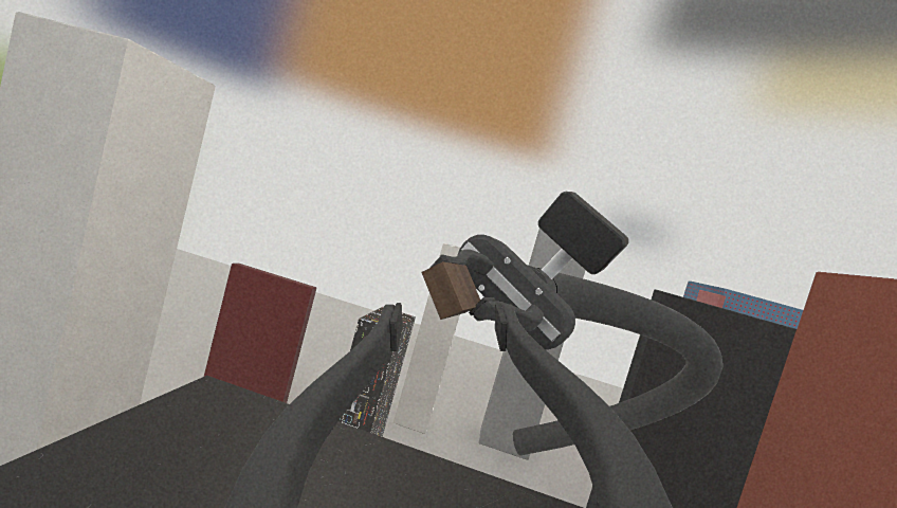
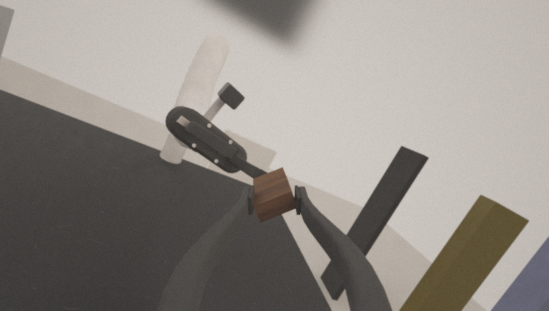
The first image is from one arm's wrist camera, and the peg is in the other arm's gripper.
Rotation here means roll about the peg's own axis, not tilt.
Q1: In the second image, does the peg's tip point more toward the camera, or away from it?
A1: away
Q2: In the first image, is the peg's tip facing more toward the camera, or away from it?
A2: toward
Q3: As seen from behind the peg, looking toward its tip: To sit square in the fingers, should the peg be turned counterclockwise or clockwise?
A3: clockwise
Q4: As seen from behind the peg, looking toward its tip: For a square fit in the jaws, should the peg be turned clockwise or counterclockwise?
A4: clockwise
